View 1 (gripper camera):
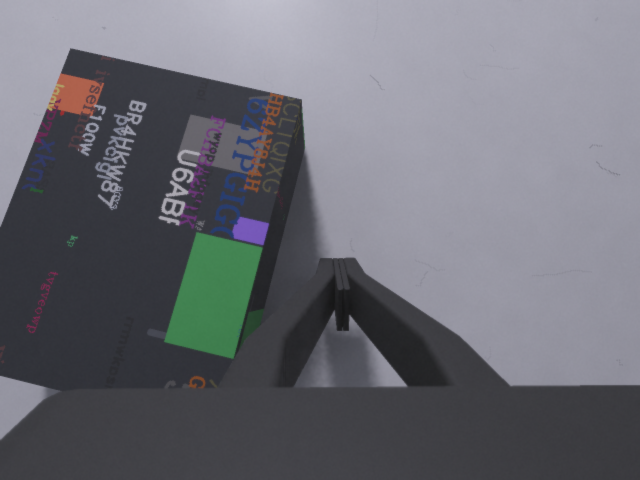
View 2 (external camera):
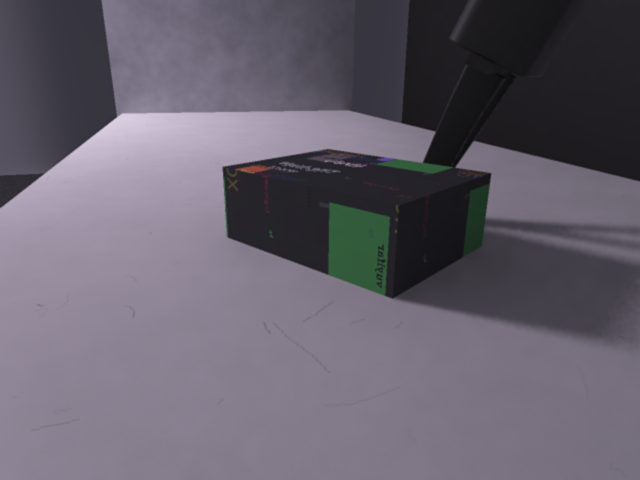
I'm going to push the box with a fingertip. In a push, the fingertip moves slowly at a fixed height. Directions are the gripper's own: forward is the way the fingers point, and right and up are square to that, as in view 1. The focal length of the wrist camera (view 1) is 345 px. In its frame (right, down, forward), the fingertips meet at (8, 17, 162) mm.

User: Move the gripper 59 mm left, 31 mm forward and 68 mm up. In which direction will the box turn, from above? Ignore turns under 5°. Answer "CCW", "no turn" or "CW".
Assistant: CCW
